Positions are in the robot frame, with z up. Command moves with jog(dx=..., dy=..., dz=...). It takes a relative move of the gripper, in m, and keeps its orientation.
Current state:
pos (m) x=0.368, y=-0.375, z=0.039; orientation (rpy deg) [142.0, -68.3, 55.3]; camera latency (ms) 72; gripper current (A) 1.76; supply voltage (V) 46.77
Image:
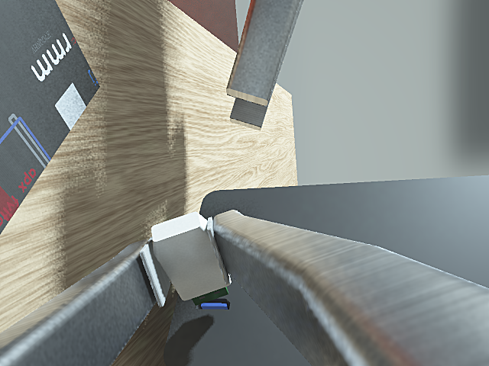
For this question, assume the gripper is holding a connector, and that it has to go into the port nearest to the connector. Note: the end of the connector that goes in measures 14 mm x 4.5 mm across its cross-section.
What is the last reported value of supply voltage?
46.77 V
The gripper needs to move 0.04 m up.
jog(dx=0.000, dy=0.000, dz=0.040)
